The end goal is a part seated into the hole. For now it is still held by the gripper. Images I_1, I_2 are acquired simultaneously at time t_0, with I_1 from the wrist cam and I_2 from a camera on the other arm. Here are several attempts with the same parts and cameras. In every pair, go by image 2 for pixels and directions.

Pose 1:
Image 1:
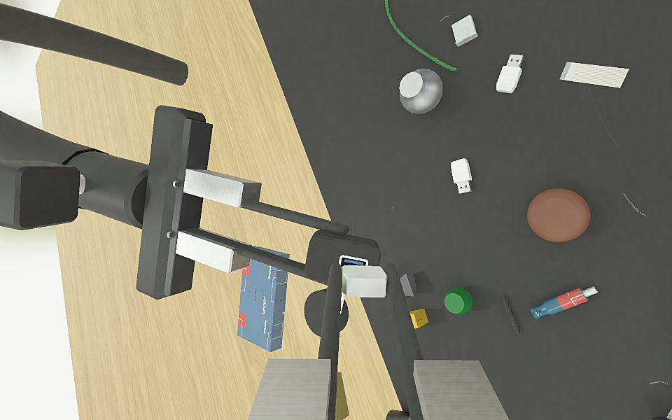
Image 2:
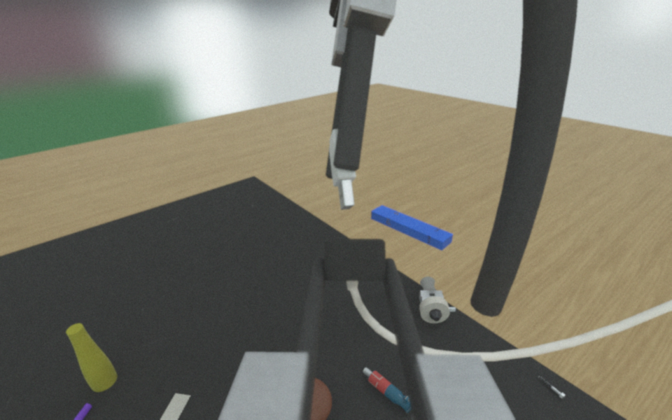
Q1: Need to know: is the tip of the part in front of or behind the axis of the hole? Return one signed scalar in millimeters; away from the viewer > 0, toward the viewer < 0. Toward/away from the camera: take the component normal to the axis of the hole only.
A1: 2.7
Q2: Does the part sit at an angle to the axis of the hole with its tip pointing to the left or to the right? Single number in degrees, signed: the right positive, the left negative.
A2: 7.1
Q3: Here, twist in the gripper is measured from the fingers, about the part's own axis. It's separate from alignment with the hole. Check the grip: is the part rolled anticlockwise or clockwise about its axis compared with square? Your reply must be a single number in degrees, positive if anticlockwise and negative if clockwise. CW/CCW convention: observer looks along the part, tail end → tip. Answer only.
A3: -2.2
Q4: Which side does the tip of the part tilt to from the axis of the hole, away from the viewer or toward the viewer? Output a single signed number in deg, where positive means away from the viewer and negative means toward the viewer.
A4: -0.9
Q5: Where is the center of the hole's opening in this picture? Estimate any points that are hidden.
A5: [352, 240]
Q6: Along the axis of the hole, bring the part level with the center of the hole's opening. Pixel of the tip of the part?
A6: [347, 240]

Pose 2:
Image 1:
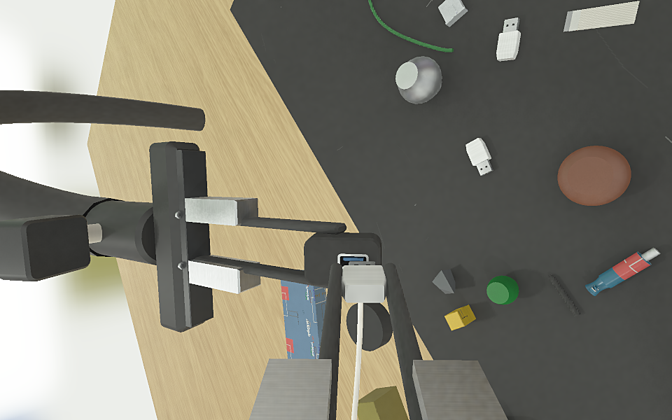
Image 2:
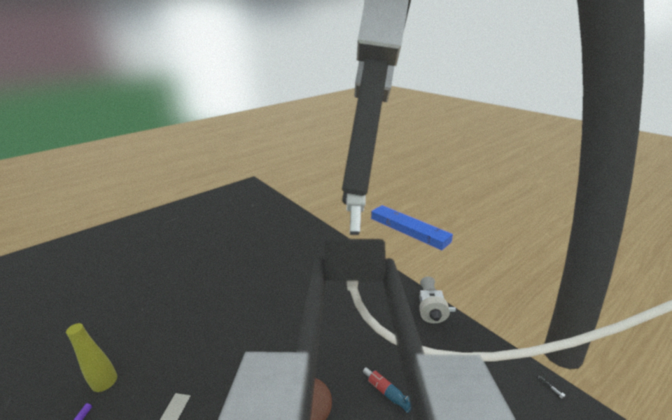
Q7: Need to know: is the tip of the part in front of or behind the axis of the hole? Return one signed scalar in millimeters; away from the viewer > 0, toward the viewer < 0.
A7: 4.5
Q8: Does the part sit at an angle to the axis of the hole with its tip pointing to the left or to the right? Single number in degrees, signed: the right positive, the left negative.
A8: -1.8
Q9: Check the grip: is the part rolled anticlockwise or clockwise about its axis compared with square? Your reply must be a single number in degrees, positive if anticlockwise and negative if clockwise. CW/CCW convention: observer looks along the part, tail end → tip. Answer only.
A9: 0.0
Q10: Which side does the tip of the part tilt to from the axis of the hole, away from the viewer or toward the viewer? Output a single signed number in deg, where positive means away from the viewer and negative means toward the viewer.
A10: -5.7
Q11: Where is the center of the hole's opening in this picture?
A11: [352, 240]
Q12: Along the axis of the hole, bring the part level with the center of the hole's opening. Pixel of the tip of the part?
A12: [354, 240]

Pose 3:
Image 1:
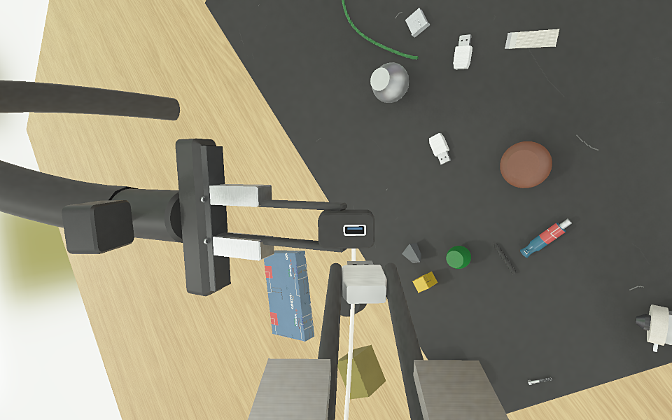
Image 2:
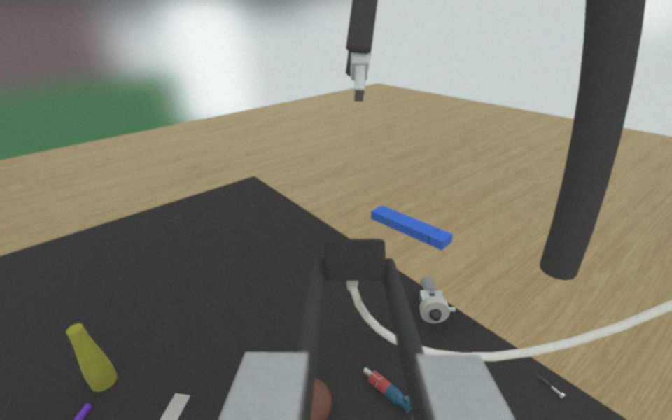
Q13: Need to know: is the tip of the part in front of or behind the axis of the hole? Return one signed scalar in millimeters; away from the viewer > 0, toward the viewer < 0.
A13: 0.9
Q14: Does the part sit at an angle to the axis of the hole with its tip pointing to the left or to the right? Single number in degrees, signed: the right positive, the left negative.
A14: -0.7
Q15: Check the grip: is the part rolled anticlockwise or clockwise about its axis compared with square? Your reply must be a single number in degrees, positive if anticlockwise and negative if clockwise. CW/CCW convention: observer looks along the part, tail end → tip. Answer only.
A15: 0.0
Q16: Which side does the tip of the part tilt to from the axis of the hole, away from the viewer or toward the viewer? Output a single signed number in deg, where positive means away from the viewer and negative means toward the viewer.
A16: -2.1
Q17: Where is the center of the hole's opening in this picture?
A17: [352, 240]
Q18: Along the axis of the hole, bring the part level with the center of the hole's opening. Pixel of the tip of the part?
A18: [359, 240]

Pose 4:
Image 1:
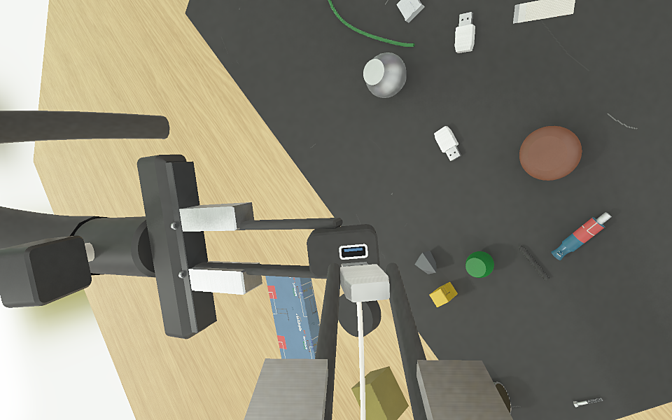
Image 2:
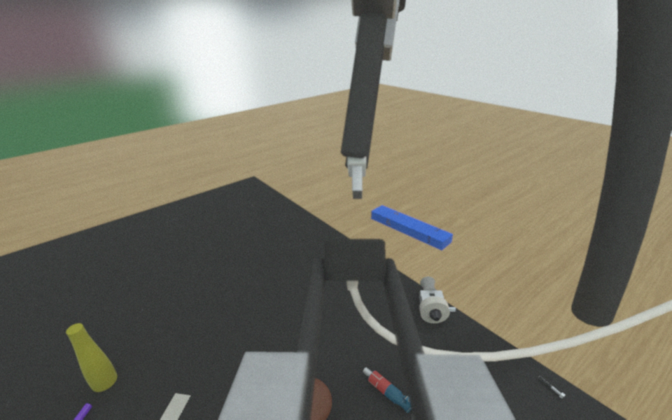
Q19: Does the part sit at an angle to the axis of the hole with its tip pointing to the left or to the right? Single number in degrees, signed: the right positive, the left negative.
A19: 0.9
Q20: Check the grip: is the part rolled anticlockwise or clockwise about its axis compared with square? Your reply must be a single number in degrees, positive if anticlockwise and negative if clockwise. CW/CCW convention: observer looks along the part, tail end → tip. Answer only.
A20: 2.0
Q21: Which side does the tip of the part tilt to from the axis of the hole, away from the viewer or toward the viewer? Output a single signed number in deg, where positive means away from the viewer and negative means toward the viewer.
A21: -9.7
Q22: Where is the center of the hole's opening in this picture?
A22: [352, 240]
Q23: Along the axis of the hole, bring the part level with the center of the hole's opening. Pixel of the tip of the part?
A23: [357, 240]
